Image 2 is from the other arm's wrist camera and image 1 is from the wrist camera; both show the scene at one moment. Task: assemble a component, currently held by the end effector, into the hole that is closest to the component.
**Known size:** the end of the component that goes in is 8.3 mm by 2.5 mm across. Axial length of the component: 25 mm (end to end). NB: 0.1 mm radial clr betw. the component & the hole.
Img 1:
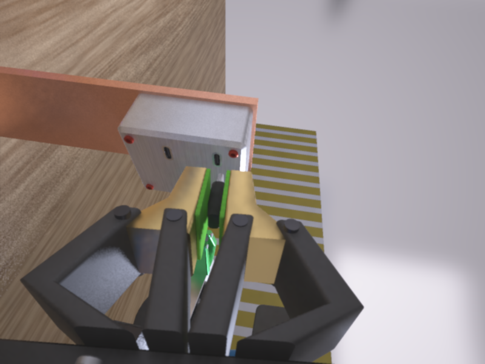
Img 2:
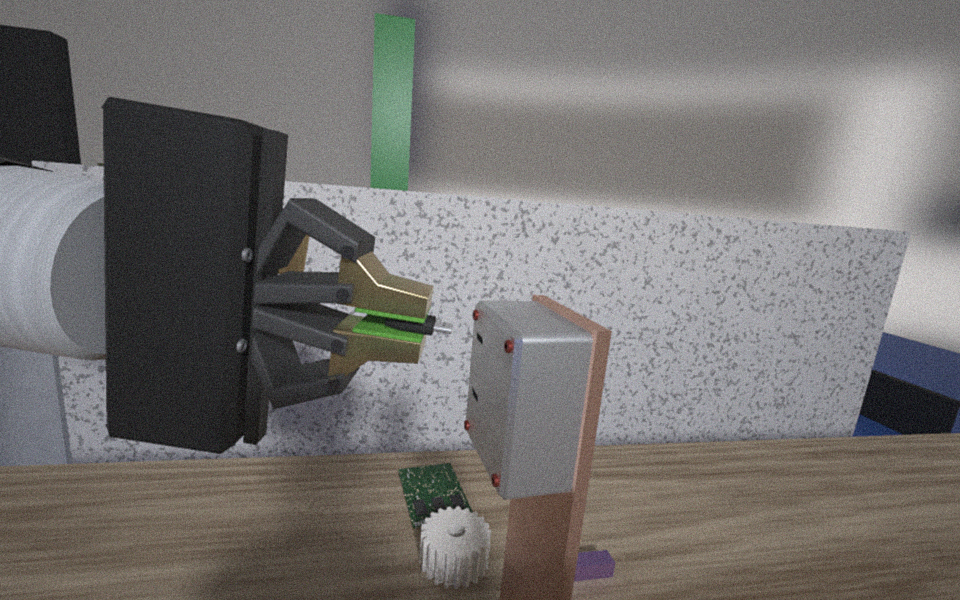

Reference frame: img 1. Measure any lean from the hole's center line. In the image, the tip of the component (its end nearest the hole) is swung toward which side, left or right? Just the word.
left
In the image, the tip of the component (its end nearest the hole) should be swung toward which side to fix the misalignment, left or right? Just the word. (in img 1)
right
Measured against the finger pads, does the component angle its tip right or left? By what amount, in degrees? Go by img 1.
0.0 degrees
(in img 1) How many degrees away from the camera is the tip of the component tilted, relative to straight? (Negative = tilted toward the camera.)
17.0°
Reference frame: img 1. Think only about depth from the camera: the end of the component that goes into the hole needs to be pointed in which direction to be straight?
Toward the camera
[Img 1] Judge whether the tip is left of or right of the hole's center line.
Right
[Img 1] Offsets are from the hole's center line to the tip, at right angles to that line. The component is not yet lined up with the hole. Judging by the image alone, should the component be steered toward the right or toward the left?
Toward the left
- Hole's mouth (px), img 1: (217, 159)
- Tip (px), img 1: (220, 180)
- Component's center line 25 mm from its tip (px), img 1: (213, 221)
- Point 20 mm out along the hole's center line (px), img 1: (207, 194)
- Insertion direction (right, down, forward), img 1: [0.15, -0.80, 0.58]
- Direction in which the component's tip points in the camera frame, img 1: [0.04, -0.61, 0.79]
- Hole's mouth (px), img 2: (479, 338)
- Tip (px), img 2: (452, 328)
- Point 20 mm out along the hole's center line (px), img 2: (429, 339)
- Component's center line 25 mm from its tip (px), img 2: (387, 318)
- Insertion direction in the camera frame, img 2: [0.96, 0.01, 0.28]
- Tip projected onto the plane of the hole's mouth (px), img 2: (480, 328)
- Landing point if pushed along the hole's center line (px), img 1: (225, 161)
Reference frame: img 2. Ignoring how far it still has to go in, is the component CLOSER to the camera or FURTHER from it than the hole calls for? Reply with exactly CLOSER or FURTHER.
CLOSER
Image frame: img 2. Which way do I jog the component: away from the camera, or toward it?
away
